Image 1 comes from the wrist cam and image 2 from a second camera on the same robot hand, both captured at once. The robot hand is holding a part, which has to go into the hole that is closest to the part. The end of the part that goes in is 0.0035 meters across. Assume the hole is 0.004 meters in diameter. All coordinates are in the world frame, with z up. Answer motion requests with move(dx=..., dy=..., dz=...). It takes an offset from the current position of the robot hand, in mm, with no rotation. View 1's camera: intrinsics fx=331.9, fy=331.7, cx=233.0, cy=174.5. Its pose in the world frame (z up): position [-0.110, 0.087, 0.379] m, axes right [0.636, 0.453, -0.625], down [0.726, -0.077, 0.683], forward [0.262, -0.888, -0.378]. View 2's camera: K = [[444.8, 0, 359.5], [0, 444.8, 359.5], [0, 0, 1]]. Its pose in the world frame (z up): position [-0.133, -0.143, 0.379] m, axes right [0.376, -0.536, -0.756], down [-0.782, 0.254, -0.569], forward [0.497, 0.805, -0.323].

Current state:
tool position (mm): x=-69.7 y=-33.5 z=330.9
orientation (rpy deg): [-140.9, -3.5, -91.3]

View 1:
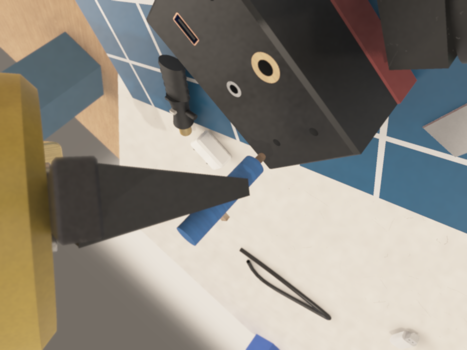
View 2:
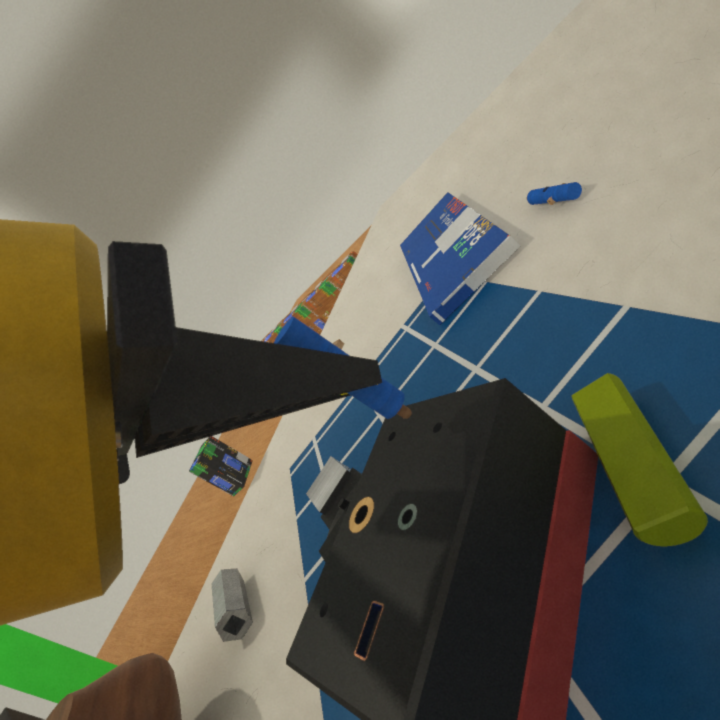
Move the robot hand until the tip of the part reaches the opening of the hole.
move(dx=1.4, dy=-1.9, dz=-10.6)
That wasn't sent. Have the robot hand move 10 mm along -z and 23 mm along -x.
move(dx=-23.0, dy=0.0, dz=-10.0)
